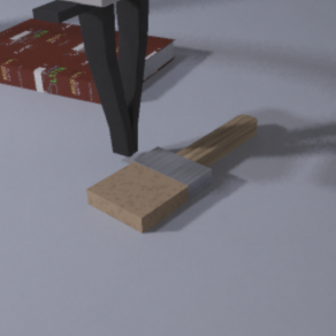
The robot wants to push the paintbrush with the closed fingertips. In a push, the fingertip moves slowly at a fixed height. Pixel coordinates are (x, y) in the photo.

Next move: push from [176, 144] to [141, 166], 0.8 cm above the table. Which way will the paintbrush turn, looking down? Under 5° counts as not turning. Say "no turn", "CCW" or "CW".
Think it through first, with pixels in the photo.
In the photo, it goes mostly left.
The center of mass is at [177, 169].
The push's line passes above the center of mass.
Pushing left, above the center of mass, turns it counterclockwise.
Answer: CCW
